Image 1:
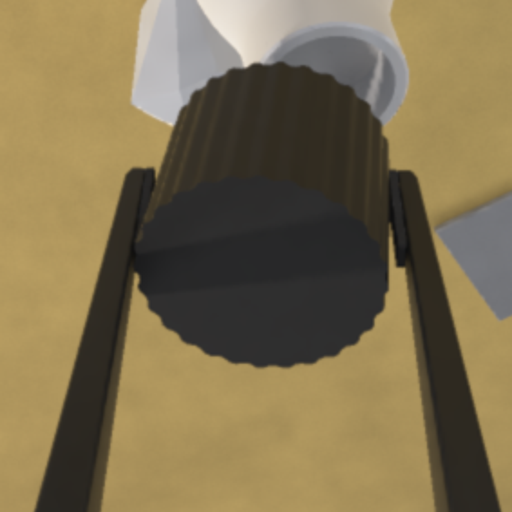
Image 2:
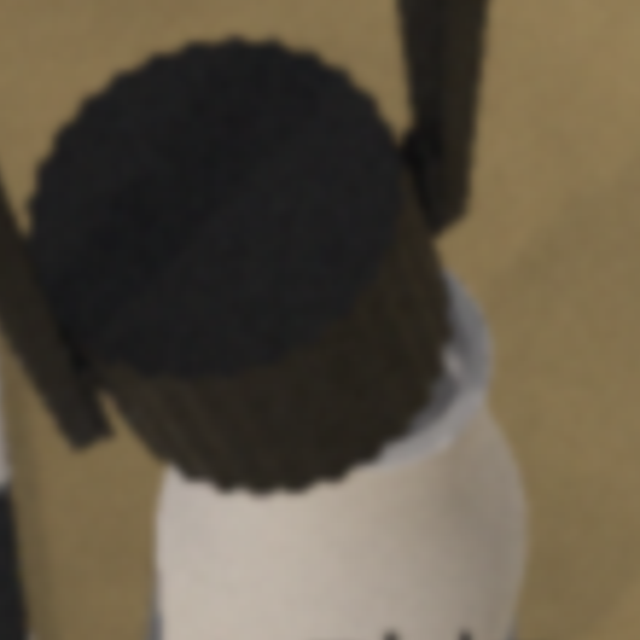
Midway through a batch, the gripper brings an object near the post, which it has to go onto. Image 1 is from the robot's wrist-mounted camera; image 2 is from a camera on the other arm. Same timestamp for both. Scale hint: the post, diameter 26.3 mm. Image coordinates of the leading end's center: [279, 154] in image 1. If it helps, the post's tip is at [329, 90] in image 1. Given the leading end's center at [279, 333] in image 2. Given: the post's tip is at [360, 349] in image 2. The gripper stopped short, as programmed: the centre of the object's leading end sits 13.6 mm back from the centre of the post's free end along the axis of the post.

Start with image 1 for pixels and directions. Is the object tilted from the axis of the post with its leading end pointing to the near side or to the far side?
Far side
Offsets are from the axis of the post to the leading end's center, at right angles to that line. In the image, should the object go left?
No
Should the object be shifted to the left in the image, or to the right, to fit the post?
It should be shifted to the right.
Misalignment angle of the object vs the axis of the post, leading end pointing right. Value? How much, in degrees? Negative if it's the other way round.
12
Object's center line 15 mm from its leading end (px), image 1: [268, 221]
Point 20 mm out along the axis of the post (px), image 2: [370, 246]
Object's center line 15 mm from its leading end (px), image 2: [241, 260]
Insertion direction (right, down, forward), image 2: [-0.06, 0.50, 0.86]
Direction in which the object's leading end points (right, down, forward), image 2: [0.17, 0.45, 0.88]
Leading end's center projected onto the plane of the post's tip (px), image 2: [277, 400]
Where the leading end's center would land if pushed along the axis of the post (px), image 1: [268, 96]
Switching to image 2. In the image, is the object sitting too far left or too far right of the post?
Left
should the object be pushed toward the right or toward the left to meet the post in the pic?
toward the right
